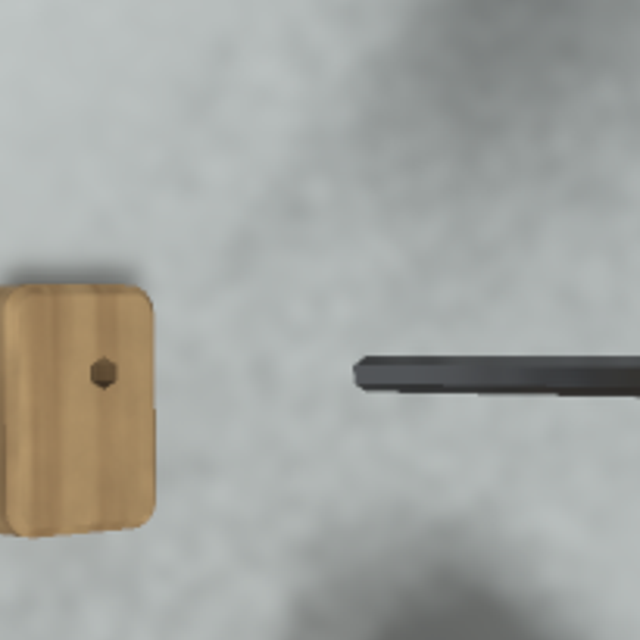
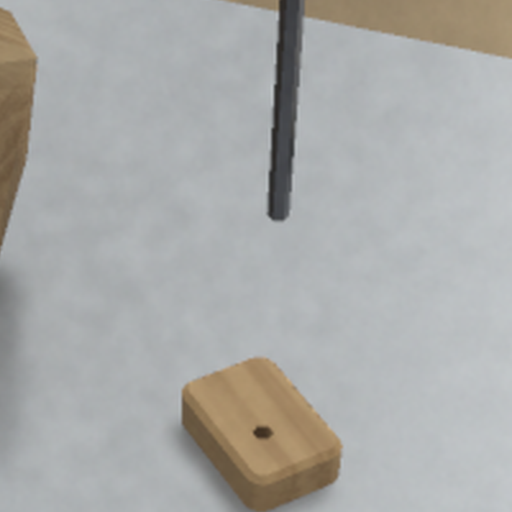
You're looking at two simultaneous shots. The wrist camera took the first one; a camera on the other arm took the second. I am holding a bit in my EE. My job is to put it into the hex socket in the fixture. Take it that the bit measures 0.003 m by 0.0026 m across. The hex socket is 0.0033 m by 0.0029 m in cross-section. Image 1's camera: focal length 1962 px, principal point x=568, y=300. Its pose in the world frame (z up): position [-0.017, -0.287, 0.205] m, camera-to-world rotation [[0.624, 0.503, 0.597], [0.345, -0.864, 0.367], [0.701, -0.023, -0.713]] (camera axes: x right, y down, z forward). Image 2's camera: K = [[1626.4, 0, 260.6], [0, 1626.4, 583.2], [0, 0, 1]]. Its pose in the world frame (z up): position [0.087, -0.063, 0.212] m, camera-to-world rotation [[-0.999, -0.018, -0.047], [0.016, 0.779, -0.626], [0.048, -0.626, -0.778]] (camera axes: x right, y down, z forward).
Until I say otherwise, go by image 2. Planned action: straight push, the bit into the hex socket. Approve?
Yes. It's lined up and straight, so guide it straight in.
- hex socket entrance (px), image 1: x=103, y=373
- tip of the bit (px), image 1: x=364, y=374
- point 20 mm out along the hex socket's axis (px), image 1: x=218, y=373
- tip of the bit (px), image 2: x=278, y=215
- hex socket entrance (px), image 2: x=262, y=432
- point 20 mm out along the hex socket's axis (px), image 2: x=269, y=335
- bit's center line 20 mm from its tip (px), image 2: x=286, y=86
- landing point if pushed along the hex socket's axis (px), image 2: x=263, y=432
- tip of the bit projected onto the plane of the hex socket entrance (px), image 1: x=104, y=372

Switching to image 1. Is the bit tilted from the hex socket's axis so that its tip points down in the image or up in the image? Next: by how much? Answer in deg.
0.1° up
